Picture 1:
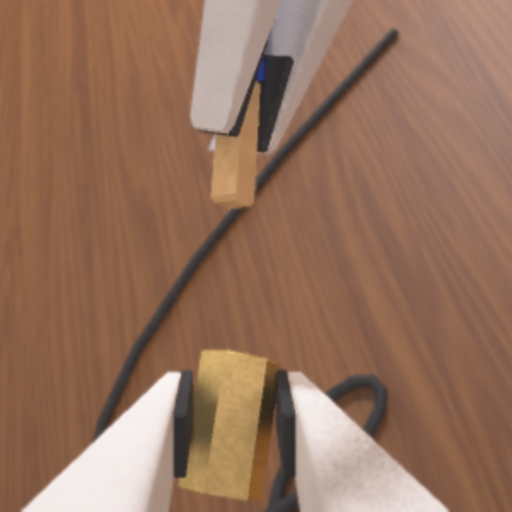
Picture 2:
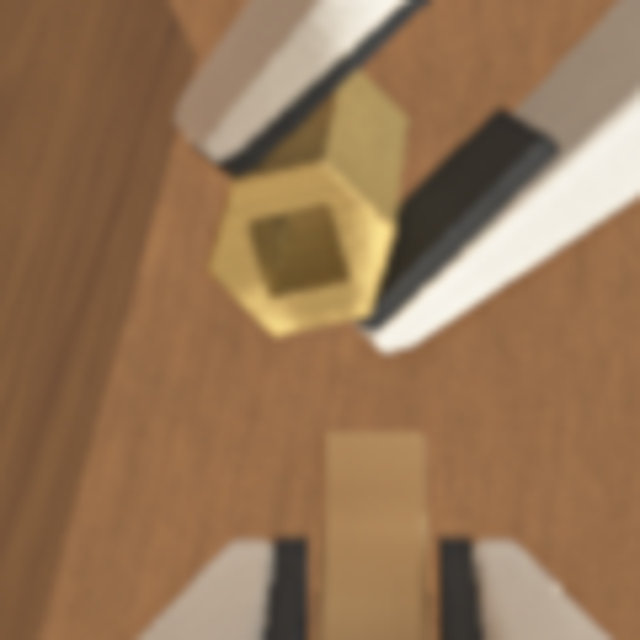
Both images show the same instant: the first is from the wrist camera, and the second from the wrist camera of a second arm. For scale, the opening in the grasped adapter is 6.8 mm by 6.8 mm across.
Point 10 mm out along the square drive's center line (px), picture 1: (228, 255)
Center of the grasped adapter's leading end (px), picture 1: (241, 357)
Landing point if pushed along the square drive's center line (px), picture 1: (249, 211)
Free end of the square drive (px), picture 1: (232, 204)
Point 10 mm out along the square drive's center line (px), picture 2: (373, 381)
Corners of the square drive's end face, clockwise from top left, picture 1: (213, 202), (234, 198), (250, 206), (229, 209)
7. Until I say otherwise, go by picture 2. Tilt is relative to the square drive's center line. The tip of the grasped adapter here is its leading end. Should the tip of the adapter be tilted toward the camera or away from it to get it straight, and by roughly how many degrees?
Away from the camera, 4°
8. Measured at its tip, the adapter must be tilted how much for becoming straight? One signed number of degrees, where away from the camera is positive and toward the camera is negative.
+4°
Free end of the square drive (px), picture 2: (373, 466)
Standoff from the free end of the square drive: 27.9 mm
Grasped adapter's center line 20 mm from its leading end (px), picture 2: (320, 150)
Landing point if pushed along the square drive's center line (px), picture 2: (286, 465)
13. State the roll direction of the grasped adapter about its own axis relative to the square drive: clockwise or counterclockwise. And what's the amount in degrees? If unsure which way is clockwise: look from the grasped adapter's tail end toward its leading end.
Clockwise, 15 deg
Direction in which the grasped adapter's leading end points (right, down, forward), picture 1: [0.16, -0.90, 0.41]
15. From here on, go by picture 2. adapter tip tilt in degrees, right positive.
-4
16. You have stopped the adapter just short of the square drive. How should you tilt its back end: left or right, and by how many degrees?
Left, 4°
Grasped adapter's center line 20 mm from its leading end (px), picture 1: (223, 475)
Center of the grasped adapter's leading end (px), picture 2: (298, 251)
